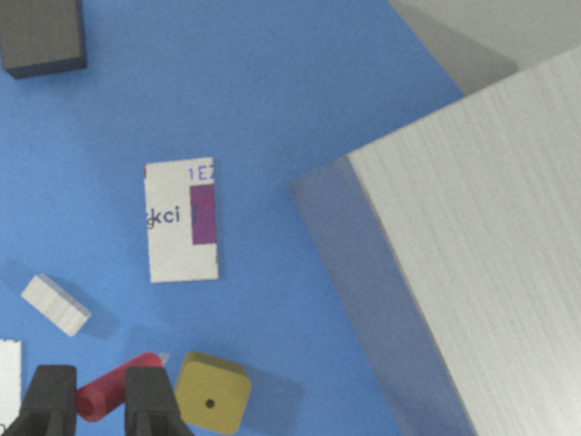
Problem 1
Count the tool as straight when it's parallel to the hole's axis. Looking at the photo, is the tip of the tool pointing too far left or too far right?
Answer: It's pointing too far right.
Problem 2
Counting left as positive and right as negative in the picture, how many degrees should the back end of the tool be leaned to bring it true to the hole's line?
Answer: -18°
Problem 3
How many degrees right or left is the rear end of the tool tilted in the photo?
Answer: 18° left.
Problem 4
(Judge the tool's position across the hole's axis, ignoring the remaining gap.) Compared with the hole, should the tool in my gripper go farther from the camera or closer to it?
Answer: It should go farther from the camera.
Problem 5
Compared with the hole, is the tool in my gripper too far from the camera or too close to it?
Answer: It's too close to the camera.
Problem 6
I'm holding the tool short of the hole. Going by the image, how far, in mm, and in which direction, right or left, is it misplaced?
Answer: 13.9 mm, left
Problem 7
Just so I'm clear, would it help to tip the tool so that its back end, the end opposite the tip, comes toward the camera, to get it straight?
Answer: No
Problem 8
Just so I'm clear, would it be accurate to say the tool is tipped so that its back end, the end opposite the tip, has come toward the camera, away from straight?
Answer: Yes
